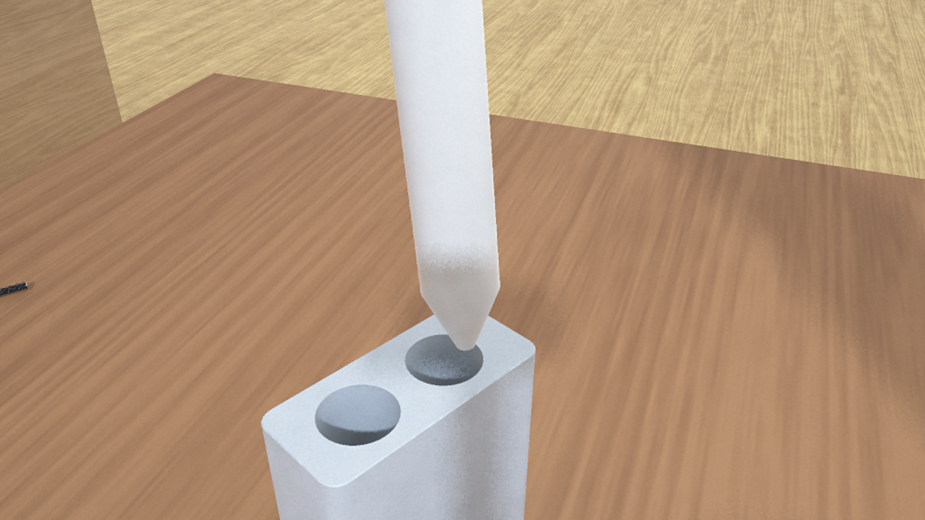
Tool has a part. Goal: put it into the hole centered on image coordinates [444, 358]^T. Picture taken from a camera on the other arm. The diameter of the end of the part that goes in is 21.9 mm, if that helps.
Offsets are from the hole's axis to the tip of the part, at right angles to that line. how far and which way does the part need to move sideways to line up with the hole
6 mm left

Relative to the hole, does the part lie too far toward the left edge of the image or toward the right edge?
It lies too far toward the right edge.

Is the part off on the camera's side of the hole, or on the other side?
the camera's side

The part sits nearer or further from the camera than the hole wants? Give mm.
Nearer, 13 mm.

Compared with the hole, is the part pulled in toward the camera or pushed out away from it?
Pulled in

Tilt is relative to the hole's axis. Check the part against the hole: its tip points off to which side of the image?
Right

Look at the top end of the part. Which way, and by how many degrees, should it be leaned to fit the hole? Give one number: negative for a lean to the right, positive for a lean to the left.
-4°

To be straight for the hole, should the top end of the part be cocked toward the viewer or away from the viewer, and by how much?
Toward the viewer, 3°

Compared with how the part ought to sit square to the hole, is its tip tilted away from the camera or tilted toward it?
Toward it

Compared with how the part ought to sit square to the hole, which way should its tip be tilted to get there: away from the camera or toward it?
Away from the camera
